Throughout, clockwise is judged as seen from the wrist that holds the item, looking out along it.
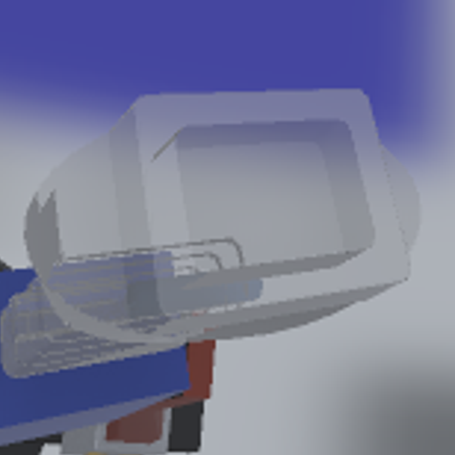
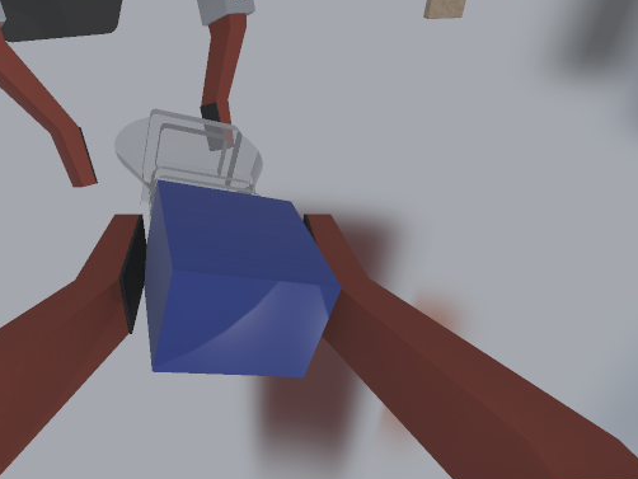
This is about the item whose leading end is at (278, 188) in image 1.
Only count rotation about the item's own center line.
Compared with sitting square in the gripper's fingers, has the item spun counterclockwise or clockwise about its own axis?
Clockwise
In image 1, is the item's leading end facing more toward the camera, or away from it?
Toward
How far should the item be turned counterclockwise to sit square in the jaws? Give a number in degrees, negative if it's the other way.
13
